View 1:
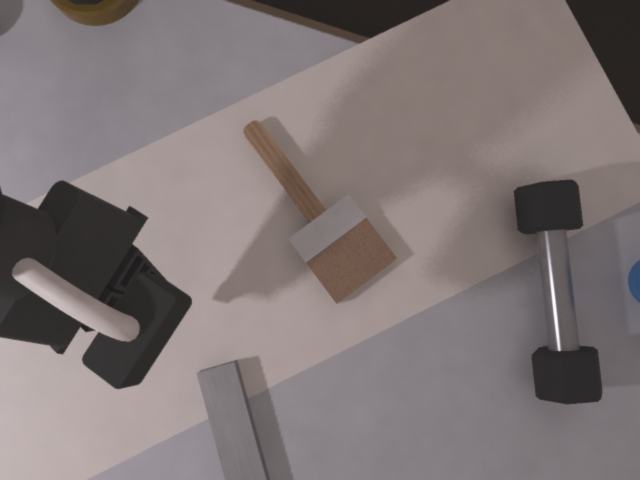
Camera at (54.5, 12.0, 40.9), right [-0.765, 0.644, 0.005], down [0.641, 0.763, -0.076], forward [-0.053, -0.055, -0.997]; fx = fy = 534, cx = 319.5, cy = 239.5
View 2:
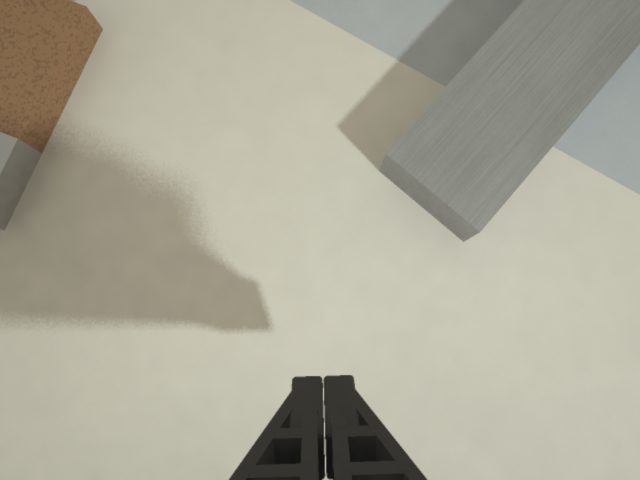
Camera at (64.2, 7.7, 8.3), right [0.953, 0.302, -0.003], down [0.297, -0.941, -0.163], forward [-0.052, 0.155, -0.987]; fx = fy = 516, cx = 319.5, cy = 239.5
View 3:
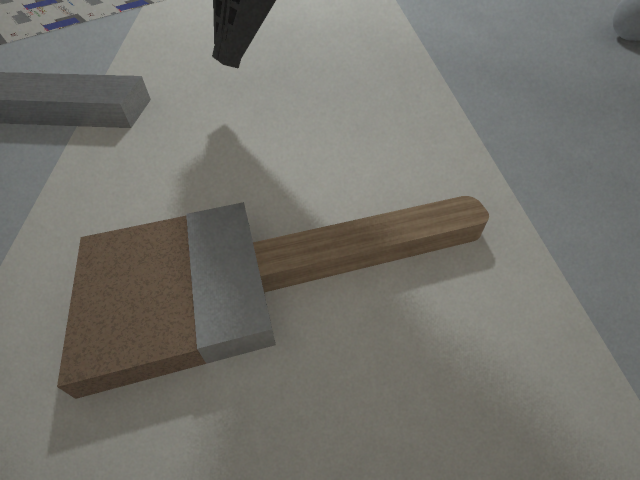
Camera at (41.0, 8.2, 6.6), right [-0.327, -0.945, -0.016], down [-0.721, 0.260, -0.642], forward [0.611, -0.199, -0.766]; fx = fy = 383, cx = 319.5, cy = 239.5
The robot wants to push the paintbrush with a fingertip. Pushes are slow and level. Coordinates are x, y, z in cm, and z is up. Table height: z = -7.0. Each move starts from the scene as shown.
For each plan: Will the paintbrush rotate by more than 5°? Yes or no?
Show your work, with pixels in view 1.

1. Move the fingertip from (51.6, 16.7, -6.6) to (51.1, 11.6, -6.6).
Center of mass: (322, 223)
Path: (377, 300) to (344, 252)
Looking along the push, its line passes 0.1 cm right of the center of mass.
That leaves almost no lever to turn it.
Answer: No

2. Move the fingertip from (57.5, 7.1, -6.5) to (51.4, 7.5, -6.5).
Center of mass: (322, 223)
Path: (257, 259) to (311, 219)
Looking along the push, its line passes 0.9 cm left of the center of mass.
Pushing on the left turns it clockwise.
Answer: Yes

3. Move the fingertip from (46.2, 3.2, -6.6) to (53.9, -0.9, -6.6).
Center of mass: (322, 223)
Path: (325, 145) to (231, 166)
Looking along the push, its line passes 6.8 cm right of the center of mass.
Pushing on the right turns it counterclockwise.
Answer: Yes

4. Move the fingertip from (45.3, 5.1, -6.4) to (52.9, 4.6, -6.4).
Center of mass: (322, 223)
Path: (347, 155) to (278, 205)
Looking along the push, its line passes 3.6 cm right of the center of mass.
Pushing on the right turns it counterclockwise.
Answer: Yes

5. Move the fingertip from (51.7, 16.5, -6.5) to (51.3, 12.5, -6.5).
Center of mass: (322, 223)
Path: (375, 299) to (349, 261)
Looking along the push, its line passes 0.1 cm right of the center of mass.
That leaves almost no lever to turn it.
Answer: No

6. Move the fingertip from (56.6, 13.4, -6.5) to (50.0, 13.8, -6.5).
Center of mass: (322, 223)
Path: (309, 308) to (369, 263)
Looking along the push, its line passes 5.4 cm right of the center of mass.
Pushing on the right turns it counterclockwise.
Answer: Yes

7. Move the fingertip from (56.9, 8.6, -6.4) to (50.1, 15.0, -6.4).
Center of mass: (322, 223)
Path: (272, 269) to (377, 274)
Looking along the push, its line passes 4.3 cm right of the center of mass.
Pushing on the right turns it counterclockwise.
Answer: Yes

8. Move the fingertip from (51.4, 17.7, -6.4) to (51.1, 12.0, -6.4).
Center of mass: (322, 223)
Path: (386, 307) to (347, 255)
The line of the push goes through the center of mass.
That leaves almost no lever to turn it.
Answer: No
